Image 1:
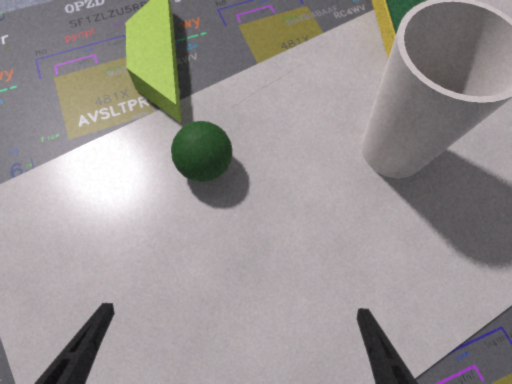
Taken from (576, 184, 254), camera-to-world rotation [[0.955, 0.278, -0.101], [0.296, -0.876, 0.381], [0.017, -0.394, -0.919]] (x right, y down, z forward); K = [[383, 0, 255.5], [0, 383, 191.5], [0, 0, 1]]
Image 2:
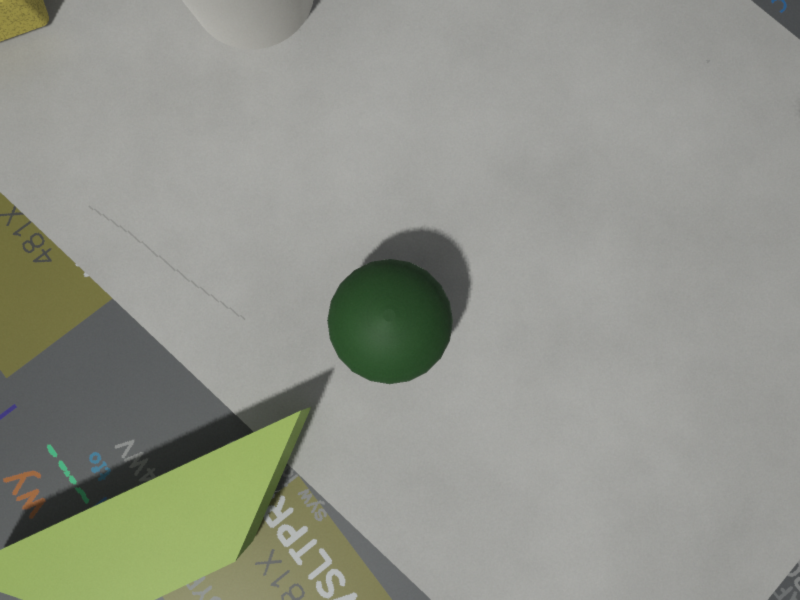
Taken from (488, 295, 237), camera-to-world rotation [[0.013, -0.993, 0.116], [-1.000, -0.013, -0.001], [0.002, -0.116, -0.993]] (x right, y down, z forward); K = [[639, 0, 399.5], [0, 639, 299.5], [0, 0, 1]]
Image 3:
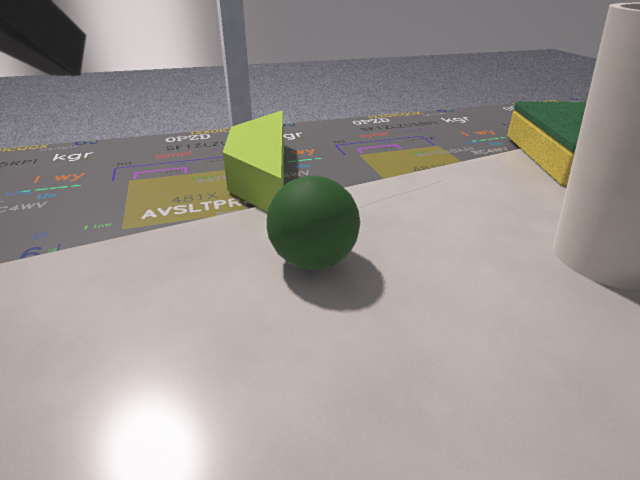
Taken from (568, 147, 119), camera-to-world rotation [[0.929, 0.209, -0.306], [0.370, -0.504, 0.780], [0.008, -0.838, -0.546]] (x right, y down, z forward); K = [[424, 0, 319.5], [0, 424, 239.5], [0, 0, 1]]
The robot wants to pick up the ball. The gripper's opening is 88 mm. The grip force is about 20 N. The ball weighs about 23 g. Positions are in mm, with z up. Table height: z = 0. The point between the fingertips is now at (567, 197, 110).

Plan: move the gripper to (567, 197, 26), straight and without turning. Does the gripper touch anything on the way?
No.

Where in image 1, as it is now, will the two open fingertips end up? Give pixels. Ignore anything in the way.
(162, 325) and (318, 328)

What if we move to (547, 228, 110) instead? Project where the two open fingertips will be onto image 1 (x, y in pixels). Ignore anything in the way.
(102, 214) and (323, 219)

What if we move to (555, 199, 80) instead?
(114, 302) and (314, 307)

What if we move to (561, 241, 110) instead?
(147, 195) and (363, 200)

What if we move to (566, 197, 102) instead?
(119, 310) and (351, 315)

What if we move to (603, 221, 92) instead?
(231, 283) and (441, 288)

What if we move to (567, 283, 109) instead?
(198, 117) and (394, 122)

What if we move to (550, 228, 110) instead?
(110, 217) and (332, 222)
